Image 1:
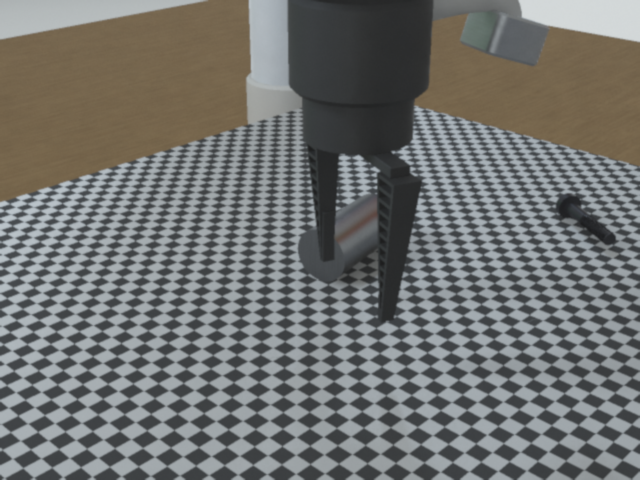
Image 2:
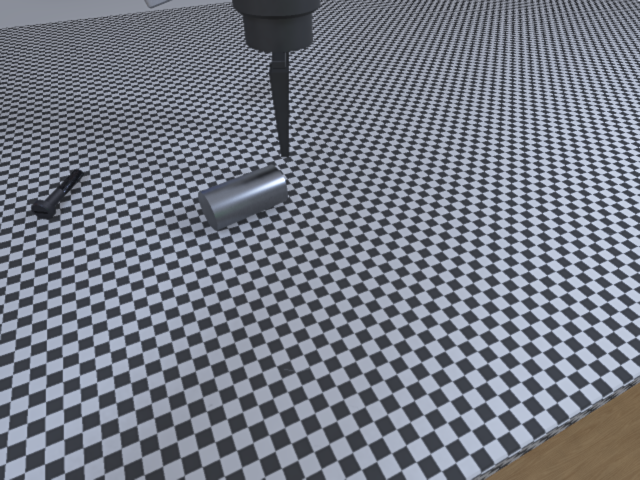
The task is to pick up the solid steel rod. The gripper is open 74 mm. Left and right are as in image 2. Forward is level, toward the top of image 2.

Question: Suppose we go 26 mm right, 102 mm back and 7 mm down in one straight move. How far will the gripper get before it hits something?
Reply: All the way
